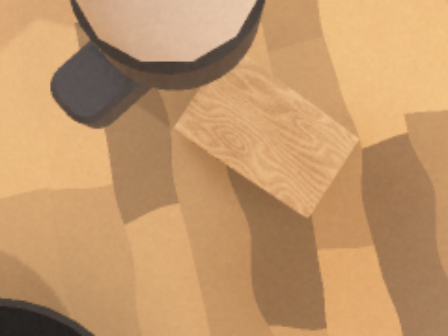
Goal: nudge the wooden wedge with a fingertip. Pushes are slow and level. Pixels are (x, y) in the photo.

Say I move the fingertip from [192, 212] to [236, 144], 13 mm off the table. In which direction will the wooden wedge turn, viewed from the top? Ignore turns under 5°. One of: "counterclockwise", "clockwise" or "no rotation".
no rotation

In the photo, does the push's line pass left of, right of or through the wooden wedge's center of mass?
Through it

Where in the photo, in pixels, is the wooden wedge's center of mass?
[250, 122]
